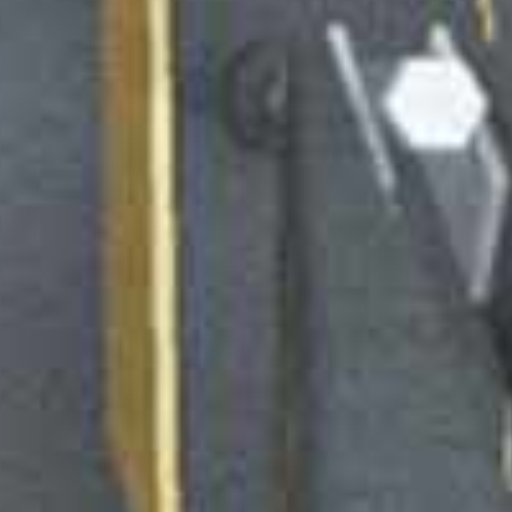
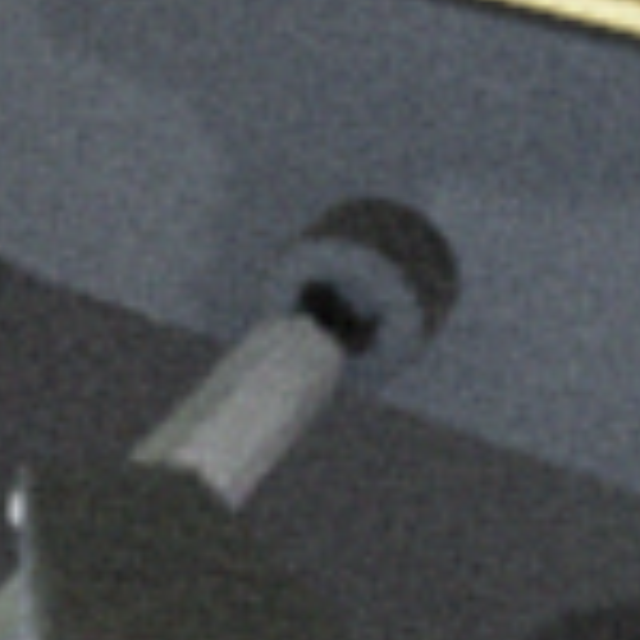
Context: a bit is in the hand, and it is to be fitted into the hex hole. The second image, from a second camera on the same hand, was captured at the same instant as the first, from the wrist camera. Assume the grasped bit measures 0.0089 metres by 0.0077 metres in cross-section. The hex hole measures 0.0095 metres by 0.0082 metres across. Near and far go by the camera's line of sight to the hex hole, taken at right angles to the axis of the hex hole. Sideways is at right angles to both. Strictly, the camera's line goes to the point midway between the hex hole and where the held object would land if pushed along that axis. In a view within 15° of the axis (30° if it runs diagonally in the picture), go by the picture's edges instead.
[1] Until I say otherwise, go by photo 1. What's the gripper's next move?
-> It's lined up and straight, so guide it straight in.
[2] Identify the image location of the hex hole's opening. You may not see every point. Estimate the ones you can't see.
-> x=291, y=100
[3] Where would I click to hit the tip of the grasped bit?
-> x=303, y=99
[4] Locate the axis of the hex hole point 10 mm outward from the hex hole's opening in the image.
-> x=306, y=100
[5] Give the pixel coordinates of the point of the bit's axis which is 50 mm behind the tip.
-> x=403, y=102
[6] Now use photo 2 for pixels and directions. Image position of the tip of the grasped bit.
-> x=299, y=355
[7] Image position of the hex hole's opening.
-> x=336, y=316
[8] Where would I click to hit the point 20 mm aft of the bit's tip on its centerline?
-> x=213, y=448
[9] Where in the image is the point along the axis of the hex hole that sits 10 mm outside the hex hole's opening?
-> x=297, y=358
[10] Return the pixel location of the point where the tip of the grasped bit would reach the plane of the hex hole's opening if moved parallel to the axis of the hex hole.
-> x=334, y=317
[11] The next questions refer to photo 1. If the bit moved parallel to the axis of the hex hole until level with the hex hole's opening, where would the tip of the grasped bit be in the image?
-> x=290, y=99
